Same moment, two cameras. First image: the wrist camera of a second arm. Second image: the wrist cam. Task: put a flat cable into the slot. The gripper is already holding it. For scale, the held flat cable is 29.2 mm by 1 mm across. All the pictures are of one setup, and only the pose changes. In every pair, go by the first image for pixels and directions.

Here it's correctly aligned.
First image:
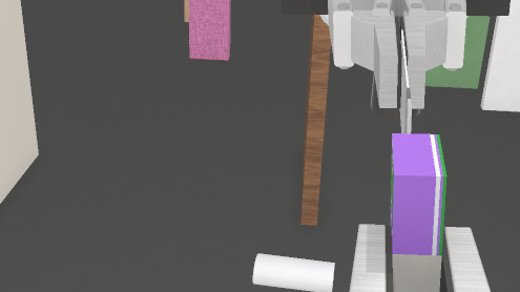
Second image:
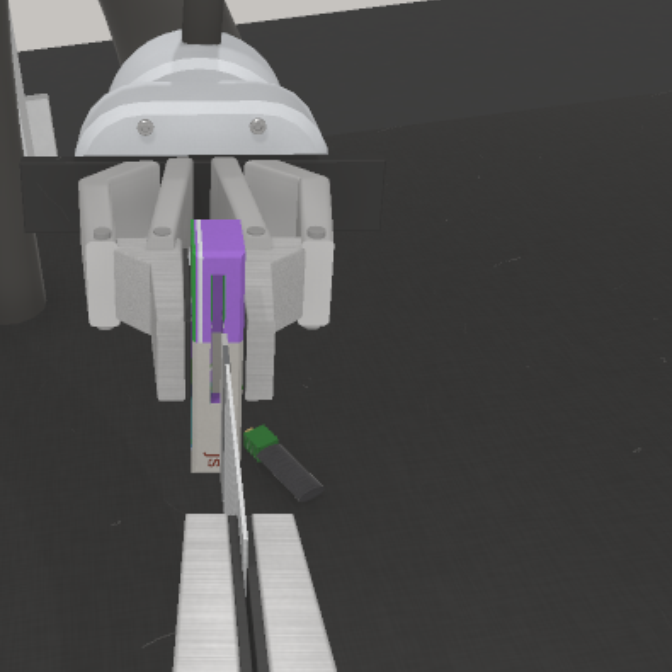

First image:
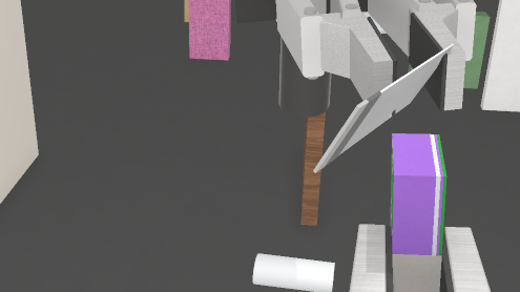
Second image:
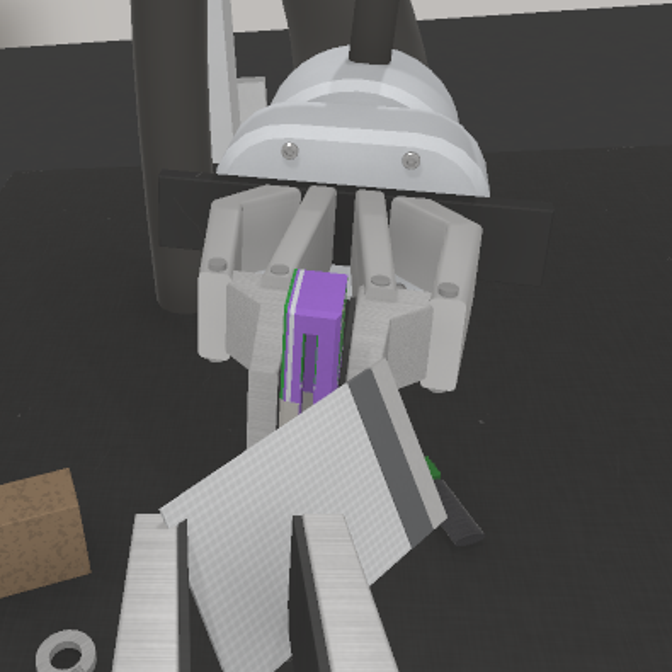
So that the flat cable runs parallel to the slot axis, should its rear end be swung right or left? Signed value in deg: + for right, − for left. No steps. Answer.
-34.1
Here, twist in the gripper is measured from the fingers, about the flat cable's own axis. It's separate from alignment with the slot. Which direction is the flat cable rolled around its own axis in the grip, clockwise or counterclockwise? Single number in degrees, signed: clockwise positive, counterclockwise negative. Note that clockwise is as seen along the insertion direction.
-32.3
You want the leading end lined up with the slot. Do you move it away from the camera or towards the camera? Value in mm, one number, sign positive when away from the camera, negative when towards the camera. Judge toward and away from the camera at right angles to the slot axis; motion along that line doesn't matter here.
7
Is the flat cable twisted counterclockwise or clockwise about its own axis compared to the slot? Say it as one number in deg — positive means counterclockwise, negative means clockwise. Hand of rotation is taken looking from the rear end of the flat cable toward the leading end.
30.3
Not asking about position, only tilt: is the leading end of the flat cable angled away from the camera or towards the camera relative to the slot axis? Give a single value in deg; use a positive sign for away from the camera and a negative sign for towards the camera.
-2.6
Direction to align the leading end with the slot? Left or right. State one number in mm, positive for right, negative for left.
20

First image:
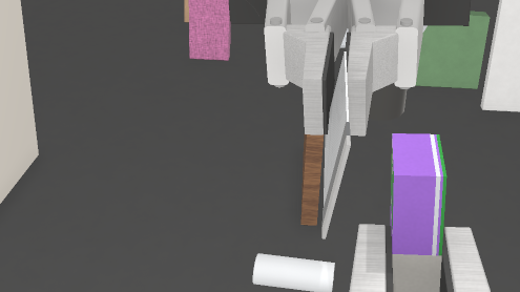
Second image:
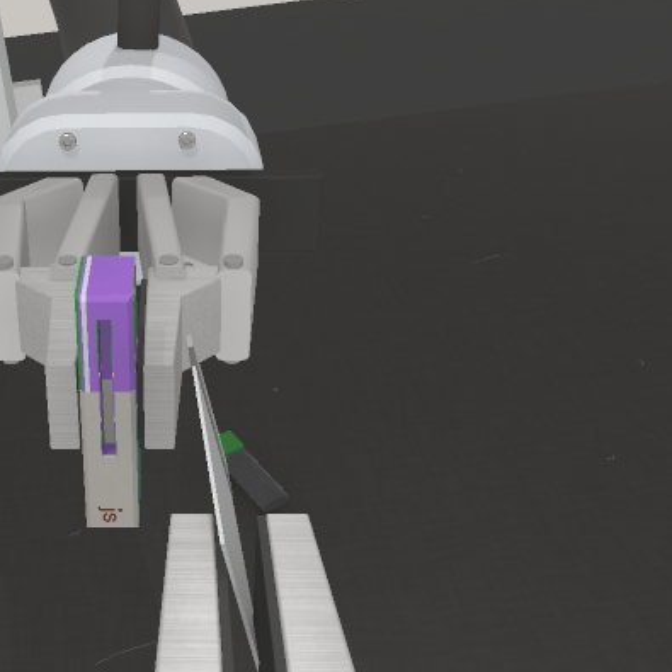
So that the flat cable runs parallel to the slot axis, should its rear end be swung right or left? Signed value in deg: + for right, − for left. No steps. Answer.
3.8
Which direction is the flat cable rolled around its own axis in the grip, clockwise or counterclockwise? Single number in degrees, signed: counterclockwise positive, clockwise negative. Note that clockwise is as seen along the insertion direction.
13.3
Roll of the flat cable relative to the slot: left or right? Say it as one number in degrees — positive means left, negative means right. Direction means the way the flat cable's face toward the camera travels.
-13.3
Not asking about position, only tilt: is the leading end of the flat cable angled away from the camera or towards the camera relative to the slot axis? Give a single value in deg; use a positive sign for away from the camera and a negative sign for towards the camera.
0.5
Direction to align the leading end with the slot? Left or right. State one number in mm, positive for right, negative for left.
19

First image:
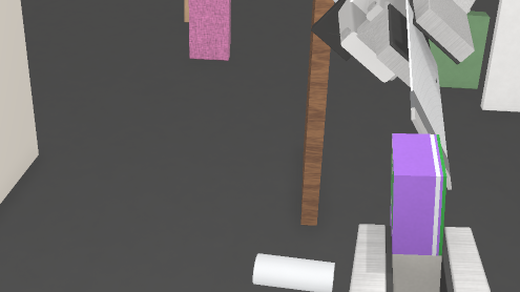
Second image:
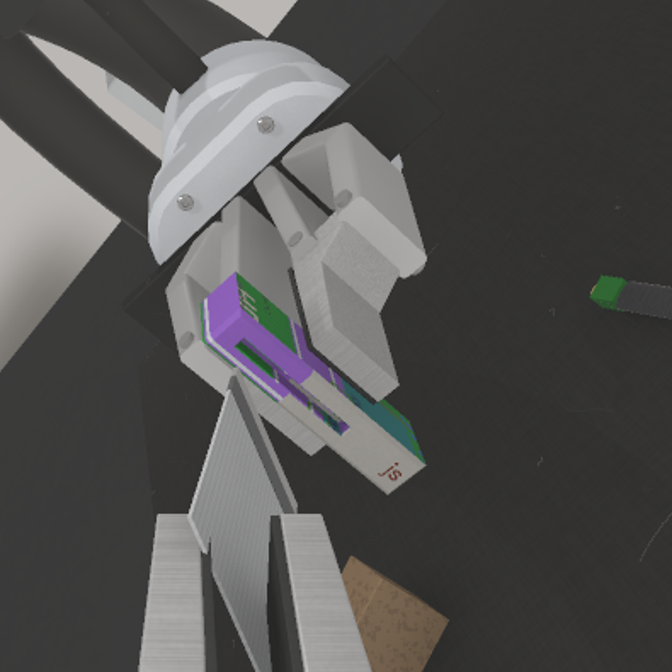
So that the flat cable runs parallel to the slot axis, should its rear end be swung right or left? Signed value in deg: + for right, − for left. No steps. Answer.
-2.3
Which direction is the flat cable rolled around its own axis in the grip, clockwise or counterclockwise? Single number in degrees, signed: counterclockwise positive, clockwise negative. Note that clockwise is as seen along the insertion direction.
22.9
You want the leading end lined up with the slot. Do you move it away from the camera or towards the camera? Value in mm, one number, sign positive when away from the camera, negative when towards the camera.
3
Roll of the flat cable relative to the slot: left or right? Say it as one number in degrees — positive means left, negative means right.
22.3
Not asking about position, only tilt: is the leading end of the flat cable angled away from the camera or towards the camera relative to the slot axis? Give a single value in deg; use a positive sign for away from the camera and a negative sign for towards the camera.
14.7
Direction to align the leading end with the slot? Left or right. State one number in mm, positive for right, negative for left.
-6

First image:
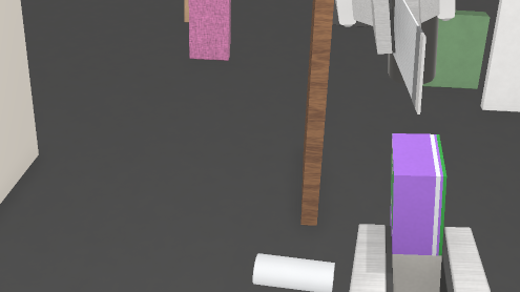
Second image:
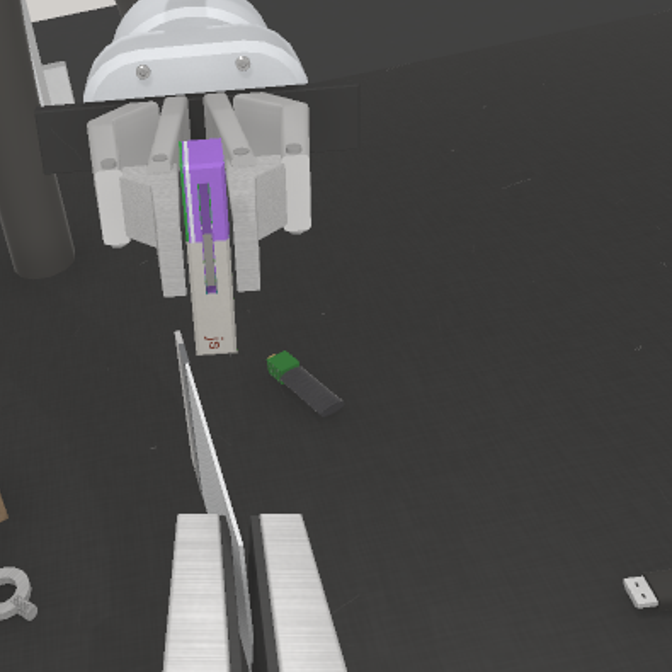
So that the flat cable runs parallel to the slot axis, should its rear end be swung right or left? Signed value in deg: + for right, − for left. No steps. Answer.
8.6
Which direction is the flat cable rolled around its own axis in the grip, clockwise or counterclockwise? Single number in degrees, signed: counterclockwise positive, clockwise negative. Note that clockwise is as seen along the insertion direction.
6.3
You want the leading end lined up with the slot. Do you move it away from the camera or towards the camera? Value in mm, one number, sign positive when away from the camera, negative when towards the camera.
0
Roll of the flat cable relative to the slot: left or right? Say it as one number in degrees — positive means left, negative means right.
-1.8
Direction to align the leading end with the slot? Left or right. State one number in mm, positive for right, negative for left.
-7
